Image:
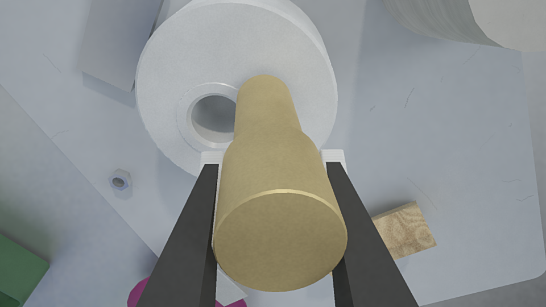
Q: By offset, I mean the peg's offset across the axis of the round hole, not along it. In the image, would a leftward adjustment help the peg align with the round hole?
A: Yes
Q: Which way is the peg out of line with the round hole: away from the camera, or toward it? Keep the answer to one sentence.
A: It is out of line toward the camera.
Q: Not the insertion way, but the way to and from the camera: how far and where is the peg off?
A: 19 mm too close to the camera
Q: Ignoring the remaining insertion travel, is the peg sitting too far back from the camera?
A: No.
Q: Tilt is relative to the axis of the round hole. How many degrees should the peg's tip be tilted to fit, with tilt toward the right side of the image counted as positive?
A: 4°
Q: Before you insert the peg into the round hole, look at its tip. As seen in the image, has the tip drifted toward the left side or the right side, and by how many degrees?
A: The left side, 4 degrees
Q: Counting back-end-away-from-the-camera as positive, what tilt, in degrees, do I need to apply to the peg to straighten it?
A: 5 degrees
